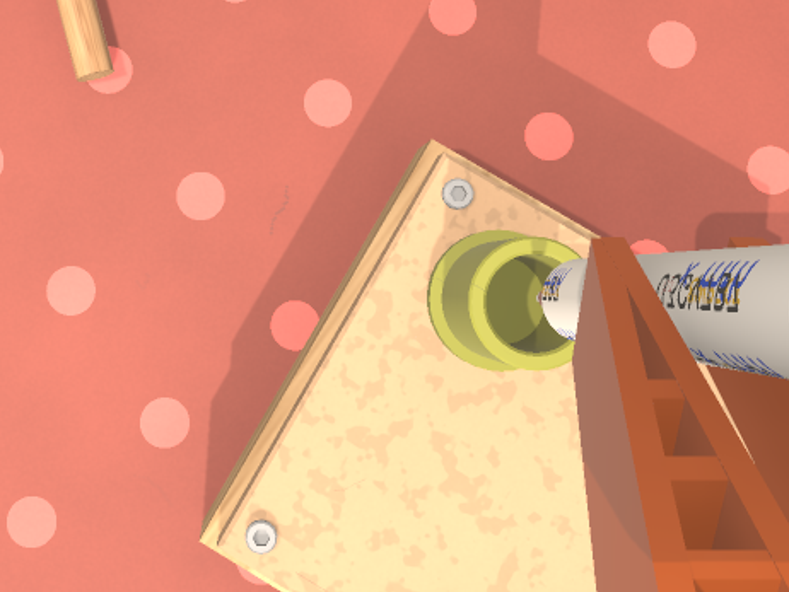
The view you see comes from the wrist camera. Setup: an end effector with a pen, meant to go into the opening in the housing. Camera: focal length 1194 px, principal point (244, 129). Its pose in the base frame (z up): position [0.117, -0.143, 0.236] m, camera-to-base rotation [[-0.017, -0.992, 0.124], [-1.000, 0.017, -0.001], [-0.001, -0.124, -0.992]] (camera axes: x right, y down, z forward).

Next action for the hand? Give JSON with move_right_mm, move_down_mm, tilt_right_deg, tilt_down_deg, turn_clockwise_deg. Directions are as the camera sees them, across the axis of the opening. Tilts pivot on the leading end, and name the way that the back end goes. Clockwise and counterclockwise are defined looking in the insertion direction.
{"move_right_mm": 0.0, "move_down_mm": 0.8, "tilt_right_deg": 0, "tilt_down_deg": 0, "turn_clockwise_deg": 0}
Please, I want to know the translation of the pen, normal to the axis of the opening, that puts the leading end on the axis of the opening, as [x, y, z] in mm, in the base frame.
[-0.8, 0.0, 0.0]
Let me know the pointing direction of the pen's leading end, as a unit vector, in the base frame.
[0.00, 0.00, -1.00]
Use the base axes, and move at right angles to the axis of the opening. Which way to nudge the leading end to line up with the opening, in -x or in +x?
-x
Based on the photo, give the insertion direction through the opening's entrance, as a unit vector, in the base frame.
[0.00, 0.00, -1.00]
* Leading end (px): (539, 297)
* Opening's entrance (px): (535, 303)
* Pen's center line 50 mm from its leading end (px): (655, 304)
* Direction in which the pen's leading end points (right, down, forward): [0.00, 0.13, 0.99]
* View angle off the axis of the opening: 14°
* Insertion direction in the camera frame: [0.00, 0.12, 0.99]
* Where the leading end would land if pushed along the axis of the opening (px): (535, 297)
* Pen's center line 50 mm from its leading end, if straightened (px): (655, 305)
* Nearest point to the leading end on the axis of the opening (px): (540, 303)
